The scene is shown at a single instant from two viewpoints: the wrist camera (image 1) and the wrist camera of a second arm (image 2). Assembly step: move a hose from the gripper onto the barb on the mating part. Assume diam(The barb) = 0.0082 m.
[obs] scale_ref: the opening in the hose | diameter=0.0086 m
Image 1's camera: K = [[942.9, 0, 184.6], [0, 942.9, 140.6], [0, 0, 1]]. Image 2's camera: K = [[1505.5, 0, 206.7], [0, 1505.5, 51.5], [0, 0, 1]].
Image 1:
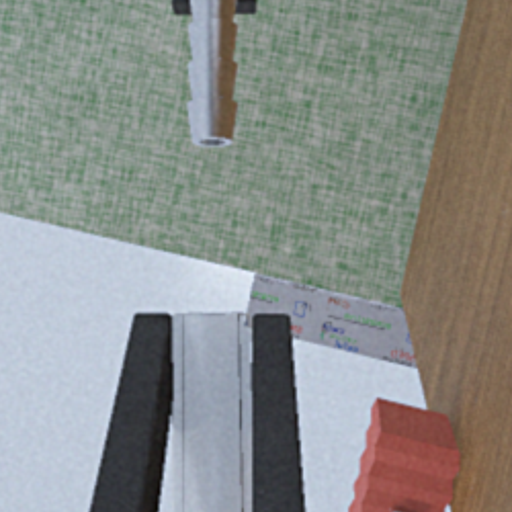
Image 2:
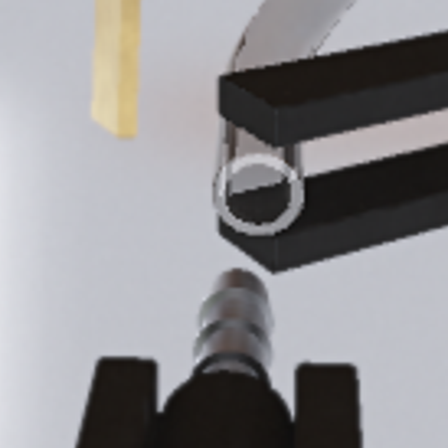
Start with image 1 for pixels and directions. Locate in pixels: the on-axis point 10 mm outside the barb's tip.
(211, 204)
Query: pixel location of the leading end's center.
(210, 313)
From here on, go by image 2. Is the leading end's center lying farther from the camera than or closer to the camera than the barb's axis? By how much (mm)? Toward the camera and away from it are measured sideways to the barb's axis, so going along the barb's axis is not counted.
0 mm
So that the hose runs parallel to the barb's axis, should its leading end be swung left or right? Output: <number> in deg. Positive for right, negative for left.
-1
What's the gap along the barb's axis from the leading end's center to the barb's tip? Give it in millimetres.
27 mm
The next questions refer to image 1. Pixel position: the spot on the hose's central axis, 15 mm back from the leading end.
(212, 417)
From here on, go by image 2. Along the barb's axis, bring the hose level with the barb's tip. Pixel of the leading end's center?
(251, 294)
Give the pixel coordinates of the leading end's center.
(258, 194)
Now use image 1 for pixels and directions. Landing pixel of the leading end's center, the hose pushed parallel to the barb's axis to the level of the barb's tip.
(212, 140)
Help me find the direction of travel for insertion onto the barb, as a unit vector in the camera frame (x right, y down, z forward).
[0.01, -0.97, 0.23]
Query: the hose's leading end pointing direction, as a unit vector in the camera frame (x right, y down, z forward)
[-0.01, -0.98, 0.22]
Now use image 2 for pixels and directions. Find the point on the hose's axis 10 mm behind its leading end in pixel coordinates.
(258, 162)
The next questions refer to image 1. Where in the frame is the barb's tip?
(212, 142)
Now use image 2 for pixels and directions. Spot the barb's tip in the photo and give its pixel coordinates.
(238, 294)
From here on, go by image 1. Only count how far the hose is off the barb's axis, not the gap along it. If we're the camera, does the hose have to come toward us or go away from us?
away from us
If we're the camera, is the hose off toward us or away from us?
toward us
